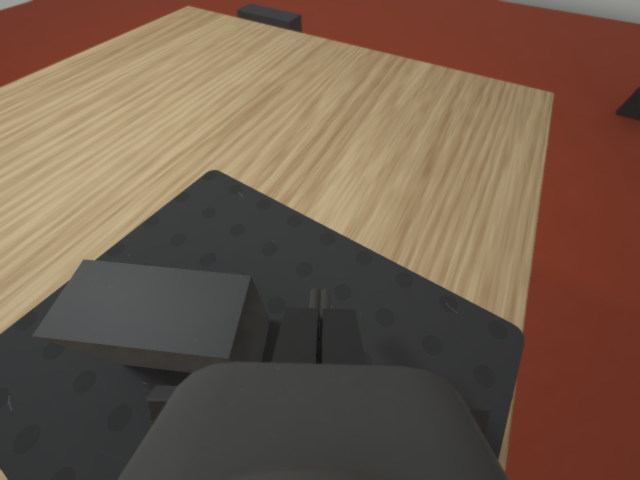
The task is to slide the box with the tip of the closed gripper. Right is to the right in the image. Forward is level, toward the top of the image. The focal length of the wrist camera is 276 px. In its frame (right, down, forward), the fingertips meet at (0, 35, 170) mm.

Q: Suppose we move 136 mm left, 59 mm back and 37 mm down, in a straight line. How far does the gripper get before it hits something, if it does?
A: About 33 mm

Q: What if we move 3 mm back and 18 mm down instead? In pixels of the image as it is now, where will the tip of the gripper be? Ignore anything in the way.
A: (320, 311)

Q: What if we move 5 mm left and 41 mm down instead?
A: (313, 317)
